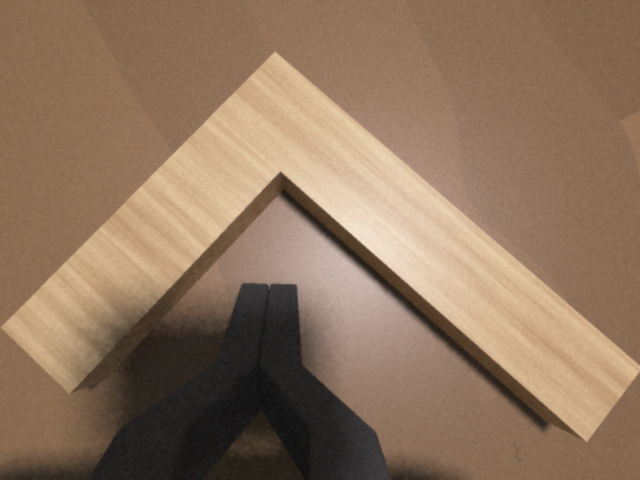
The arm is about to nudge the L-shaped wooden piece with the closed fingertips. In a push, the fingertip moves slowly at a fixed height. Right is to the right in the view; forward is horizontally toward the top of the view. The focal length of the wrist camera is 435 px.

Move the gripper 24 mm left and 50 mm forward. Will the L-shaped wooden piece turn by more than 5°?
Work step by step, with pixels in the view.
The push goes from [270, 308] to [192, 135].
In the view, it goes mostly up.
The center of mass is at [319, 245].
The push's line passes left of the center of mass.
Pushing up, left of the center of mass, turns it clockwise.
Answer: Yes.

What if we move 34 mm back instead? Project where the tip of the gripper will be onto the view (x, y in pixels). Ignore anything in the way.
[268, 434]

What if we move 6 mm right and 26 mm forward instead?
[290, 218]

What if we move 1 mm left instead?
[265, 308]
